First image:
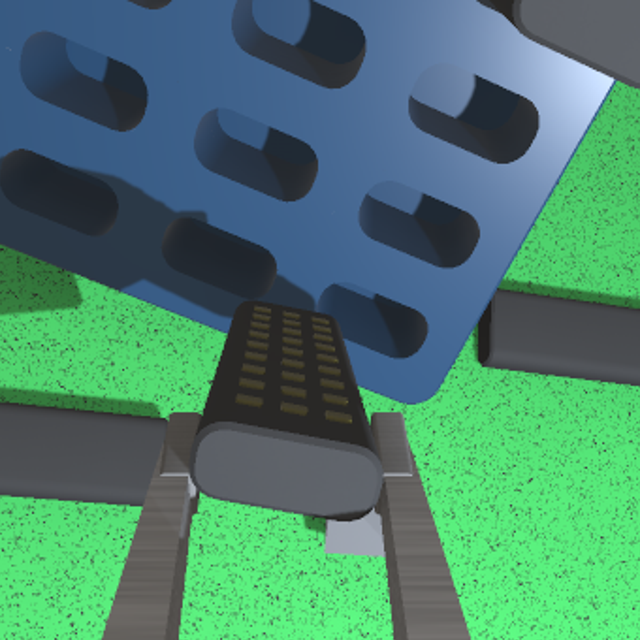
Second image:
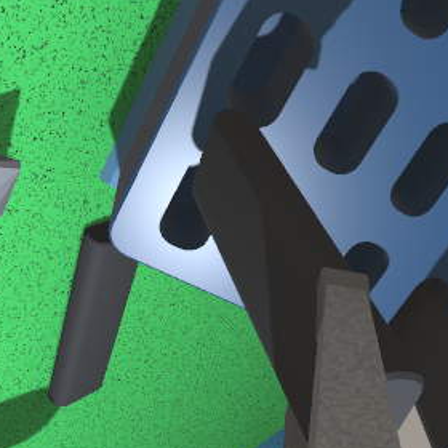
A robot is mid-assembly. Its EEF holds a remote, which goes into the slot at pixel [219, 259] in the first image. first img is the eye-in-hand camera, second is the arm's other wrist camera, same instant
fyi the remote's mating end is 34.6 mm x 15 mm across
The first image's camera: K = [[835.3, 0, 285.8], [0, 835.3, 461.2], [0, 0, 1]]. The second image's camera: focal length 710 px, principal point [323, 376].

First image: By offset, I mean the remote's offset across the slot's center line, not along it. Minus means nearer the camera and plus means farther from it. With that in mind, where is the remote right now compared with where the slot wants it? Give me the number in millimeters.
+6.1 mm

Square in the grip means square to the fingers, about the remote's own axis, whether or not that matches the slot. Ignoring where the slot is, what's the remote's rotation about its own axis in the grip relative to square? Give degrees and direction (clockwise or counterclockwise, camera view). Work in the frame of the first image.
11° clockwise

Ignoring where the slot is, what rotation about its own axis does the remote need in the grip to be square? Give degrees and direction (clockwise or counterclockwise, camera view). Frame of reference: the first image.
11° counterclockwise

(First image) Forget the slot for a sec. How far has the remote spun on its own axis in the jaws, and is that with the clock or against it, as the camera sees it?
11 degrees with the clock

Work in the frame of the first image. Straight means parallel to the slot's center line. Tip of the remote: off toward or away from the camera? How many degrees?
Away, 15°

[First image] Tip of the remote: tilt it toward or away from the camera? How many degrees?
Toward, 15°

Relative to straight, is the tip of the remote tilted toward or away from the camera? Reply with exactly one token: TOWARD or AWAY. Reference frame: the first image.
AWAY

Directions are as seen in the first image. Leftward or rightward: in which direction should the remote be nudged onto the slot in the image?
Leftward

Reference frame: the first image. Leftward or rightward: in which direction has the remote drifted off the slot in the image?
Rightward

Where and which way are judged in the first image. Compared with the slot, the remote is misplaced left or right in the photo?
Right

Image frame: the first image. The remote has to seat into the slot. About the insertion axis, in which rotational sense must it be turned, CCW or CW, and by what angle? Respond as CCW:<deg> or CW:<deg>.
CW:11

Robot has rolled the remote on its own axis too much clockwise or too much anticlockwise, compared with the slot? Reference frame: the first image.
anticlockwise

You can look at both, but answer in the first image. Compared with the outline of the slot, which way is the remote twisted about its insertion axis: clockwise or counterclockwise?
It's twisted counterclockwise.
